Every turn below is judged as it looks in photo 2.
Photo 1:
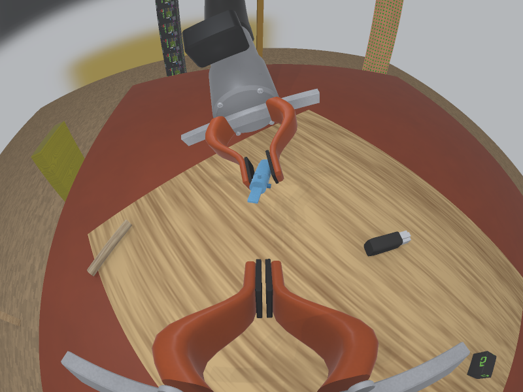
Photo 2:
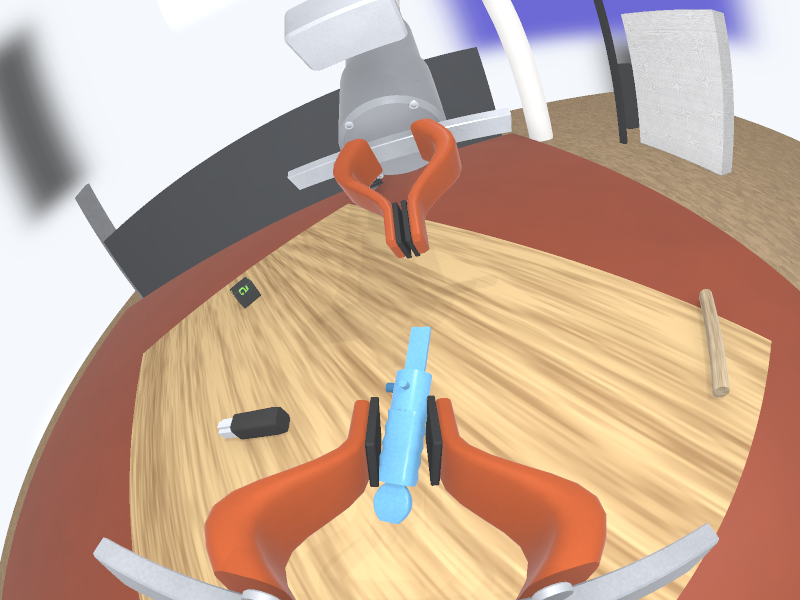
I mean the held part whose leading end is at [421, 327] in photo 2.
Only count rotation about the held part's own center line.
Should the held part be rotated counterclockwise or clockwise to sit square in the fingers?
Clockwise

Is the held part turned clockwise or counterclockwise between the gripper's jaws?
Counterclockwise
